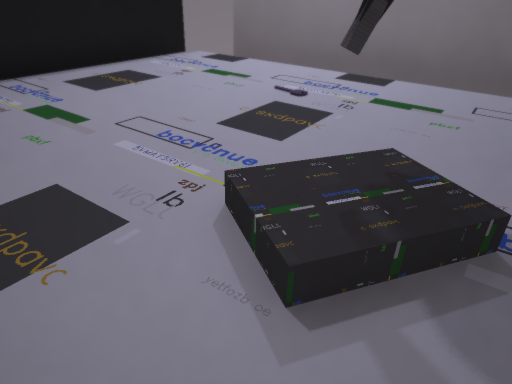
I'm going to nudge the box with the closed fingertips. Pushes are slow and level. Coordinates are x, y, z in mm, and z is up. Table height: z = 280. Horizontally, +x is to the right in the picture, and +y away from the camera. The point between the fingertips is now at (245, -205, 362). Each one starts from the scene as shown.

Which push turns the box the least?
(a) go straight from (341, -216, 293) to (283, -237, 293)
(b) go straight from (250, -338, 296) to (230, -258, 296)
(a)
